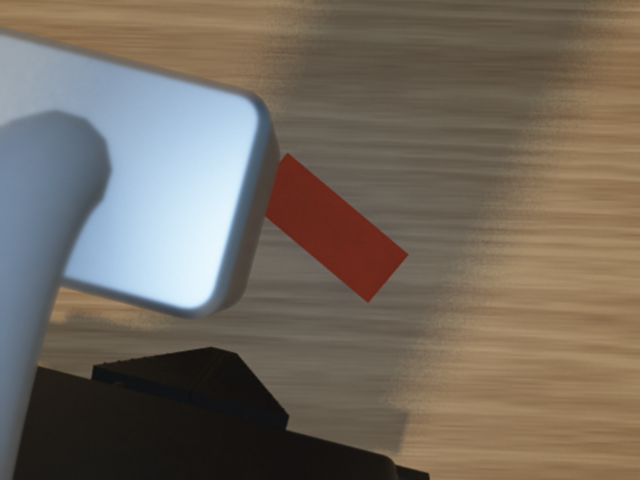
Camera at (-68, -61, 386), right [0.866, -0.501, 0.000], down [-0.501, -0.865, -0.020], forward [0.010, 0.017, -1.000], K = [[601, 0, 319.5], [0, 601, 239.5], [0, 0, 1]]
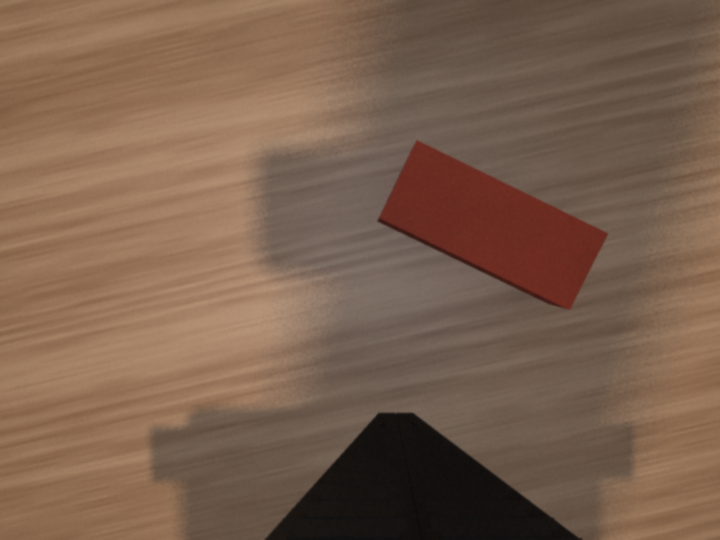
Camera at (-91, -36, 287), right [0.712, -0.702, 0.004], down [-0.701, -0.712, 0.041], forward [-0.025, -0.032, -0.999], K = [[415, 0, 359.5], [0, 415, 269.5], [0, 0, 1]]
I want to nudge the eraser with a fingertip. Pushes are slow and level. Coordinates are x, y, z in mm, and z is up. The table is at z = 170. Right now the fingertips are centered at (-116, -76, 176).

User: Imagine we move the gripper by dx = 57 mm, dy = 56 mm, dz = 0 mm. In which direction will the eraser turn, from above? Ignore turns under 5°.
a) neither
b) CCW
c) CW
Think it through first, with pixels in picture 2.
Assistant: The push goes from (395, 419) to (400, 120).
In picture 2, it goes mostly up.
The center of mass is at (486, 227).
The push's line passes left of the center of mass.
Pushing up, left of the center of mass, turns it clockwise.
Answer: c
